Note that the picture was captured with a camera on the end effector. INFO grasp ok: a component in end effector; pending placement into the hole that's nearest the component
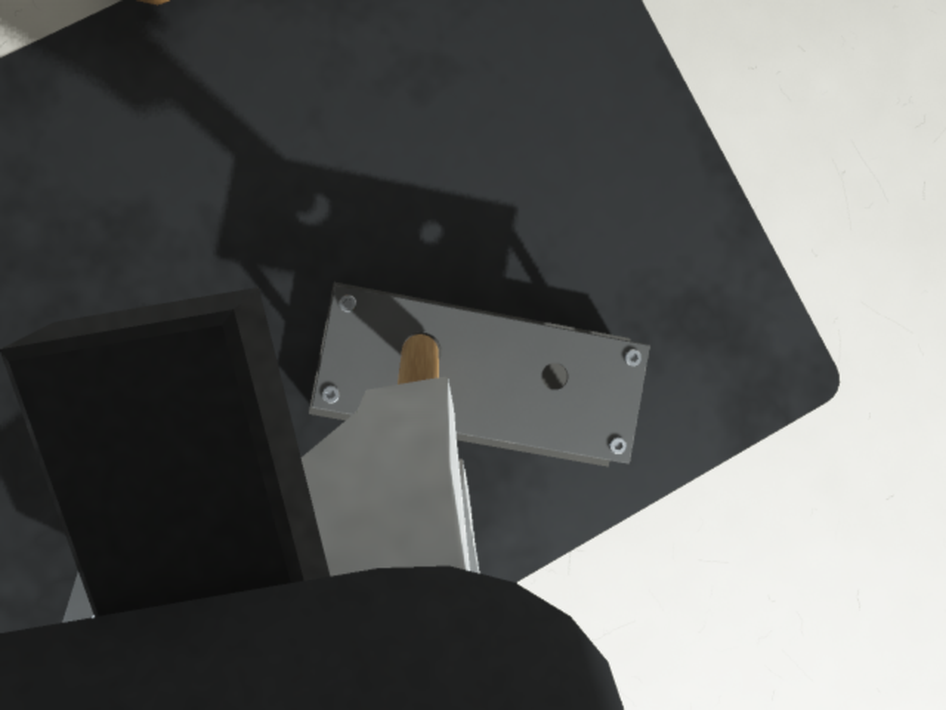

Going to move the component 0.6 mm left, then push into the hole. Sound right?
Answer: Not yet. That move goes the wrong way. Swing the component's tail end 18° up in the image, pivoting on its tip. Shift the component 0.6 mm right. Then slide it straight in.
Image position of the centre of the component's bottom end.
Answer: (420, 352)
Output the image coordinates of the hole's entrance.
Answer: (421, 351)
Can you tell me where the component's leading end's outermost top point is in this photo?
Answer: (420, 334)
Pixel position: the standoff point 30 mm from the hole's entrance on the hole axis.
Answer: (424, 348)
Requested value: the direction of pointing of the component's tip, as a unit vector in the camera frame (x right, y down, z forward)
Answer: [-0.05, -0.28, 0.96]
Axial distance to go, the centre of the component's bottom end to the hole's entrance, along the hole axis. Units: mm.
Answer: Can't tell exactly from nearly end-on: roughly 0 to 17 mm. A look from the side would settle it.
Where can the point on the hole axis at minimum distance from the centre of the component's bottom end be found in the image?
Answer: (422, 351)
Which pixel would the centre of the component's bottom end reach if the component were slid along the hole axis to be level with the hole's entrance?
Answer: (419, 352)
